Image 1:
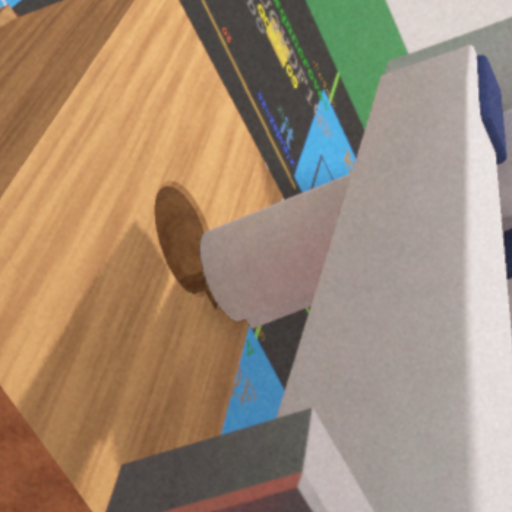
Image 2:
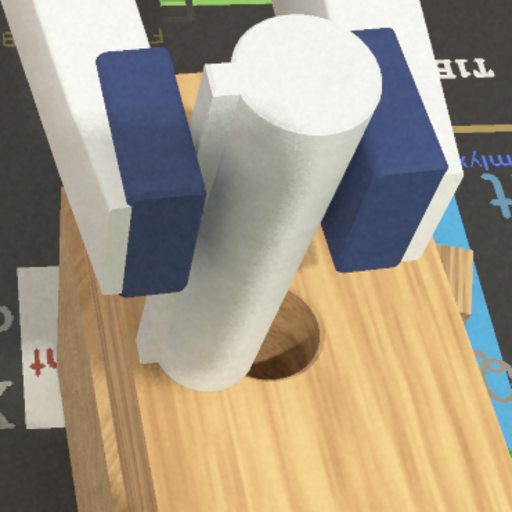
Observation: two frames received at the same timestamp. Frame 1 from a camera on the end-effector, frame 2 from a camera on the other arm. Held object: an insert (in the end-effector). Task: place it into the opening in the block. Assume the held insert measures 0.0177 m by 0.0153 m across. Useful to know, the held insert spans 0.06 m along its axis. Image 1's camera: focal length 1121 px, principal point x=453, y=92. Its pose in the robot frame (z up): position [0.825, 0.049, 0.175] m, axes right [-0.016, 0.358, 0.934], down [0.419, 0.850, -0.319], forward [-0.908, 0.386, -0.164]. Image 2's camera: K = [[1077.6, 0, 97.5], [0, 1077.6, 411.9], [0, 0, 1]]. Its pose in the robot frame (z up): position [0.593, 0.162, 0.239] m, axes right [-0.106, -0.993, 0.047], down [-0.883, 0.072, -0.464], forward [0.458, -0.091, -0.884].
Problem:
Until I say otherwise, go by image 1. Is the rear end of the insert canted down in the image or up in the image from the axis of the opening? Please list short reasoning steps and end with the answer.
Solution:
Leading end at x=222, y=276
30 mm back along its center line: x=392, y=209
If it were straight, that would be at x=394, y=220
The difference has a component of 11.2 px up in the image
At about 6.39 px/mm, that's 11.2 / 6.39 = 1.8 mm
Its rear end leans asin(1.8 / 30) = 3° that way, so its leading end points down in the image
So: up

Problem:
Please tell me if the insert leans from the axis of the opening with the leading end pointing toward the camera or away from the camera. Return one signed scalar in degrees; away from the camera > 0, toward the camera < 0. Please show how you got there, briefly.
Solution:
If it were straight, the insert would be seen about 67° from end-on
It's seen about 69° from end-on
Its rear end leans 69 - 67 = 2° away from the camera, so its leading end points toward the camera
So: -2

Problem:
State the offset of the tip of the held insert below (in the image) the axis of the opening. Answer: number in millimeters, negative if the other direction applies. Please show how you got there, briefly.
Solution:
Leading end at x=222, y=276, opening at x=186, y=238
Gap along the axis ≈ 0.7 mm
Pushed straight in, it lands at x=218, y=277
Its miss has a component of 47.2 px down in the image
Scale that way ≈ 6.35 px/mm
Offset = 47.2 / 6.35 = 7.4 mm
So: 7.4

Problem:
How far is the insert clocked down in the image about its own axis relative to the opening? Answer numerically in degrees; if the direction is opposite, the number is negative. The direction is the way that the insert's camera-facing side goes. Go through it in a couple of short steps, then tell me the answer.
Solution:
Across its leading end, its midline runs from x=196, y=236 to x=246, y=314
Matched to the opening, that would run from x=196, y=235 to x=246, y=315
So it's rolled about 1° down in the image
So: 1

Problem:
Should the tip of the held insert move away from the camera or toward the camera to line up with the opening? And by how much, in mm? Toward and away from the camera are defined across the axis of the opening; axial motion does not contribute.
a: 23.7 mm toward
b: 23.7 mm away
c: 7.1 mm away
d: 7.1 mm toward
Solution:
d

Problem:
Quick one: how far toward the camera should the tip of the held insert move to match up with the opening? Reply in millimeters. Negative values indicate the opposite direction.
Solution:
7.1
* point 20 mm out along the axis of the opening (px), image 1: x=303, y=199
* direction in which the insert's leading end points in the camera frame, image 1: [-0.92, 0.37, 0.11]
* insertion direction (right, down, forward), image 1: [-0.93, 0.32, 0.16]
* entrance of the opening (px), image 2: x=264, y=327
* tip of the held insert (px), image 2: x=203, y=346
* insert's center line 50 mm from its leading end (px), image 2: x=284, y=132
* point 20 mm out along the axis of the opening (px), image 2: x=291, y=249
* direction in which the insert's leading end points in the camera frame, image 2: [-0.08, 0.40, 0.91]
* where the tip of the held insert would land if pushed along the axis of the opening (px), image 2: x=203, y=348

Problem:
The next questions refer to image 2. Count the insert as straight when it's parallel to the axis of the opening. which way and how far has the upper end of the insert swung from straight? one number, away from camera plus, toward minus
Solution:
-3°

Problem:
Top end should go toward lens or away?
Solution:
away
